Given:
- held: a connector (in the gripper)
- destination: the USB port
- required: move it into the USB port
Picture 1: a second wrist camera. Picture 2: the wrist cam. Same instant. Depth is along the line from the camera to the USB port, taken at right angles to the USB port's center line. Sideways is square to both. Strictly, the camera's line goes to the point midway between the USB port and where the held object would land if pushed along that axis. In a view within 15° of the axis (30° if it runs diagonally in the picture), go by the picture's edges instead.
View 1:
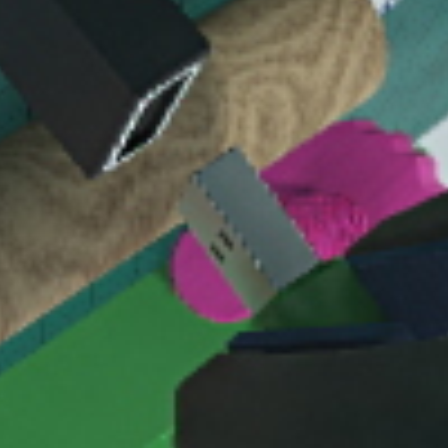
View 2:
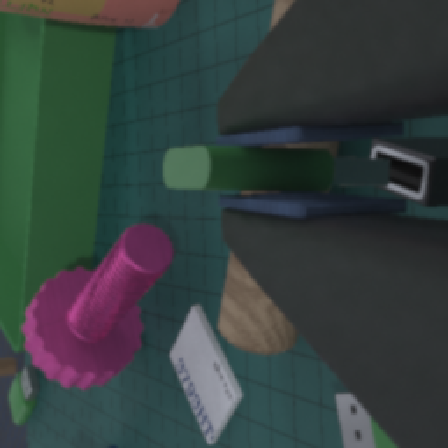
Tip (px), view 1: [204, 177]
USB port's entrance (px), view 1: [150, 118]
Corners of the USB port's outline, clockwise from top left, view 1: [148, 98], [193, 68], [153, 137], [111, 165]
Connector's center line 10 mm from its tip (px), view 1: [274, 273]
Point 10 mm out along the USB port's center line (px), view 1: [224, 207]
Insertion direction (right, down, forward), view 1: [-0.60, -0.78, 0.17]
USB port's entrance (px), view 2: [397, 171]
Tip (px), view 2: [367, 172]
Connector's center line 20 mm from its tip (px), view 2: [260, 169]
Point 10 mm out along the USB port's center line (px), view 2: [348, 173]
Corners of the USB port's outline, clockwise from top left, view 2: [376, 149], [425, 166], [420, 194], [372, 176]
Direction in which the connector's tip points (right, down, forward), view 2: [0.97, 0.01, 0.24]
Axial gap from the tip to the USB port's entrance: 7 mm
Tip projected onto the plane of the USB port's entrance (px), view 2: [402, 171]
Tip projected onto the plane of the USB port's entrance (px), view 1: [152, 114]
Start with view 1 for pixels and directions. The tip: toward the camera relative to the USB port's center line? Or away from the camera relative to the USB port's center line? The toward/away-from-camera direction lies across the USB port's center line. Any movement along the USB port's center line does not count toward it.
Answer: Toward
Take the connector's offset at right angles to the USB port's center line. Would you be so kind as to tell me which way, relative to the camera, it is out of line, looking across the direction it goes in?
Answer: Toward the camera
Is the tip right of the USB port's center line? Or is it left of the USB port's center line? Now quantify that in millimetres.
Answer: 0 mm
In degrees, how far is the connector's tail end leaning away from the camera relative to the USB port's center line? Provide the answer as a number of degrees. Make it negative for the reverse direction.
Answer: +2
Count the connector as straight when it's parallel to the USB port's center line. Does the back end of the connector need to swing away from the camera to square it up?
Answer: No
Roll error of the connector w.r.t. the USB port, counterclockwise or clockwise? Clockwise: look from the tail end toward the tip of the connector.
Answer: Counterclockwise
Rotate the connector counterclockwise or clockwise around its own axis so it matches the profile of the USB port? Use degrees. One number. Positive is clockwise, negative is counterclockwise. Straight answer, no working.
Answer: +15
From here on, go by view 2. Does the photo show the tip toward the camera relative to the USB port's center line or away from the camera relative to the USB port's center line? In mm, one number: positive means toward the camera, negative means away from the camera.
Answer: +1
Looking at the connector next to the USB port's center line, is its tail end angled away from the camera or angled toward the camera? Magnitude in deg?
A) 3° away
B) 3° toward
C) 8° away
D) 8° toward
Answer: A
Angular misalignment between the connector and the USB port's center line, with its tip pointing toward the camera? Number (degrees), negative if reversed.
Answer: +3
